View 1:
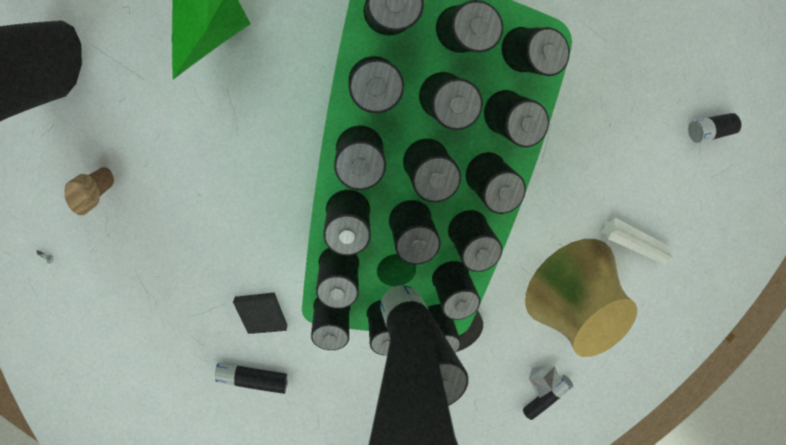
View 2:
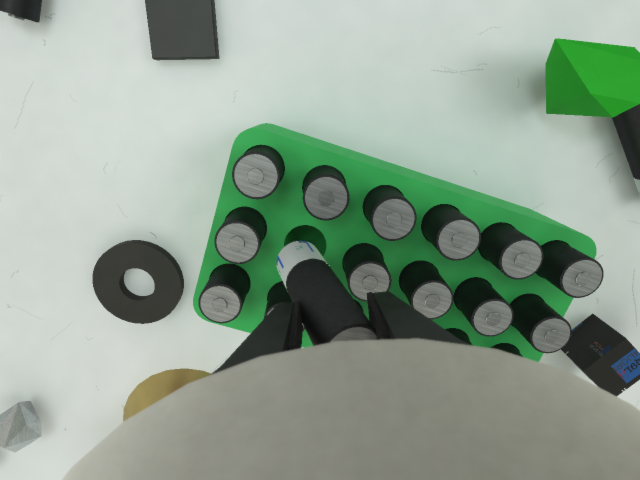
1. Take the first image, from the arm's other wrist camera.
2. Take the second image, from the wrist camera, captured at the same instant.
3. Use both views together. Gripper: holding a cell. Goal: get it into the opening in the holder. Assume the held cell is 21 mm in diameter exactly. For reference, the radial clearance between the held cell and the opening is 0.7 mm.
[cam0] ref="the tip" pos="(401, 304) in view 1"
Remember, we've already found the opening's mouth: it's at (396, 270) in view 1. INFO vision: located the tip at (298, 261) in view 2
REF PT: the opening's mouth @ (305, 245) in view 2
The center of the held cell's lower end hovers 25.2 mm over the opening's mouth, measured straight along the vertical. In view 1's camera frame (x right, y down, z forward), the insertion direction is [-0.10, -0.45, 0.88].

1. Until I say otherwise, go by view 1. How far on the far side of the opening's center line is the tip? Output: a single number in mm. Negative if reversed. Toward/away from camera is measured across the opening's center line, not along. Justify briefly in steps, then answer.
View 1: tip at (401, 304), opening at (396, 270)
View 2: tip at (298, 261), opening at (305, 245)
Let g be the gap along the axis, d the offset away from view 1's camera, and s the offset to the right in view 1
s ≈ -0.8 mm
In view 1 it looks 17.2 mm out along the axis: 0.59 g + 0.81 d = 17.2
In view 2 it looks -3.0 mm across the axis (right is positive): -1.0 d + 0.1 s = -3.0
Solving: g = 25.1 mm, d = 2.9 mm
Answer: +2.9
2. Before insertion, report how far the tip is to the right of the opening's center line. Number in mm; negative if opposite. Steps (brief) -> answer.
Tip at (401, 304), opening at (396, 270)
Gap along the axis ≈ 25.2 mm
Pushed straight in, it lands at (395, 275)
Its miss has a component of 1.5 px left
Scale that way ≈ 1.78 px/mm
Offset = 1.5 / 1.78 = 0.8 mm
Answer: -0.8
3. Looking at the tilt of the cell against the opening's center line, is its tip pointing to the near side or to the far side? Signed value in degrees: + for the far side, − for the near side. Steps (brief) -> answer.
If it were straight, the cell would be seen about 42° from end-on
It's seen about 26° from end-on
Its back end leans 42 - 26 = 16° to the near side, so its tip points to the far side
Answer: +16
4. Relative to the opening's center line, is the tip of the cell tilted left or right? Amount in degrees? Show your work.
Tip at (401, 304)
10 mm back along its center line: (404, 312)
If it were straight, that would be at (403, 317)
The difference has a component of 2.3 px right
At about 2.08 px/mm, that's 2.3 / 2.08 = 1.1 mm
Its back end leans asin(1.1 / 10) = 6° that way, so its tip points left
Answer: 6° left
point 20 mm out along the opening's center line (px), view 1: (400, 293)
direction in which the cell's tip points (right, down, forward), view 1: [-0.17, -0.18, 0.97]
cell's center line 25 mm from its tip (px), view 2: (313, 286)
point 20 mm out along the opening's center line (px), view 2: (304, 258)
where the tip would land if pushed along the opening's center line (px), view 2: (299, 244)
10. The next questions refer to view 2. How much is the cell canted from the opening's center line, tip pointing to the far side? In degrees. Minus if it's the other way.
-5
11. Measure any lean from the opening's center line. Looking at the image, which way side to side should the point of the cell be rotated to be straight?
Right
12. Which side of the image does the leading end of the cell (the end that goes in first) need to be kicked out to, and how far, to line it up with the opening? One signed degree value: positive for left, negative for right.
-16°
